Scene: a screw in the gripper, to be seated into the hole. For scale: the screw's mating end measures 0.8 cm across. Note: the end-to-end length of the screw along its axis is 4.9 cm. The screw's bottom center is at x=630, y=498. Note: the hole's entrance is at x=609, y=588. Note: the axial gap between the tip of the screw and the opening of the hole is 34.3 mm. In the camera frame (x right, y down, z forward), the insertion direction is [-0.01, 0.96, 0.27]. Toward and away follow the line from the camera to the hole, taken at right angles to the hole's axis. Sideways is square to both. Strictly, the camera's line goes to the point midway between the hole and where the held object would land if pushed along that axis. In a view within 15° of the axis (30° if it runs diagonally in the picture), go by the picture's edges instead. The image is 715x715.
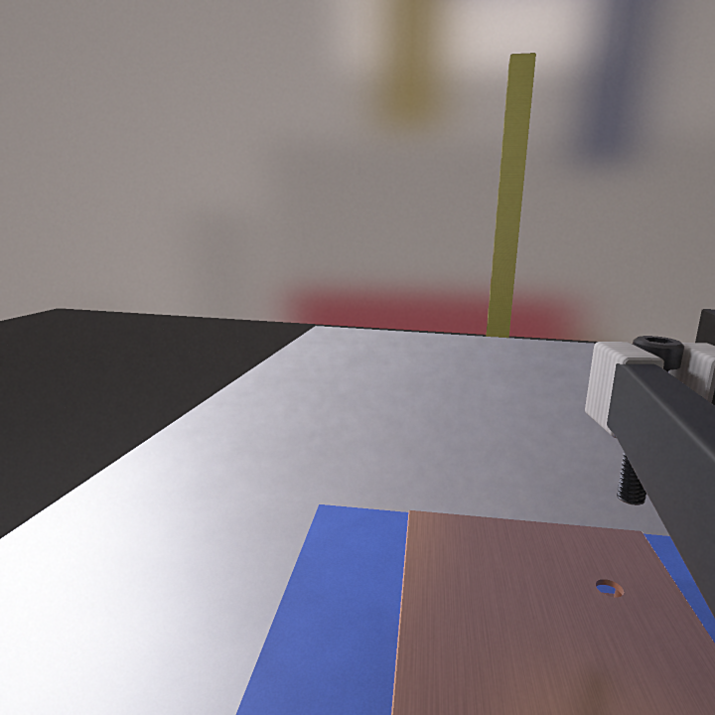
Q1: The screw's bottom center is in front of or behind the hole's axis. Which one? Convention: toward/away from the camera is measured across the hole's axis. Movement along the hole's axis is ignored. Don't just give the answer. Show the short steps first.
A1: Bottom at x=630, y=498, hole at x=609, y=588
Gap along the axis ≈ 34.3 mm
Pushed straight in, it lands at x=613, y=593
Its miss has a component of 4.0 px toward the viewer
Scale that way ≈ 1.9 px/mm
Offset = 4.0 / 1.9 = 2.1 mm
=> In front

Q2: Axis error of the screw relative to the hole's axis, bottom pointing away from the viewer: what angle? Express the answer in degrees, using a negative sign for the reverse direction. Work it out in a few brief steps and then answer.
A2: Bottom at x=630, y=498
30 mm back along its center line: x=647, y=405
If it were straight, that would be at x=647, y=405
The difference has a component of 0.0 px toward the viewer
At about 1.08 px/mm, that's 0.0 / 1.08 = 0.0 mm
Its top leans asin(0.0 / 30) = 0° that way
=> 0

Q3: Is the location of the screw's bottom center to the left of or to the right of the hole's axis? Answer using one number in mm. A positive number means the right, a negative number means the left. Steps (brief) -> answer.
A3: Bottom at x=630, y=498, hole at x=609, y=588
Gap along the axis ≈ 34.3 mm
Pushed straight in, it lands at x=613, y=593
Its miss has a component of 4.9 px to the right
Scale that way ≈ 3.61 px/mm
Offset = 4.9 / 3.61 = 1.4 mm
=> 1.4
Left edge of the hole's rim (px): x=595, y=583
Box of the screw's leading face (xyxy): [616, 492, 644, 505]
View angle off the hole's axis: 54°
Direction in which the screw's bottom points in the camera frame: [-0.01, 0.96, 0.27]
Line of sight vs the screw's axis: 63°
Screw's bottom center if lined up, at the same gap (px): x=626, y=494
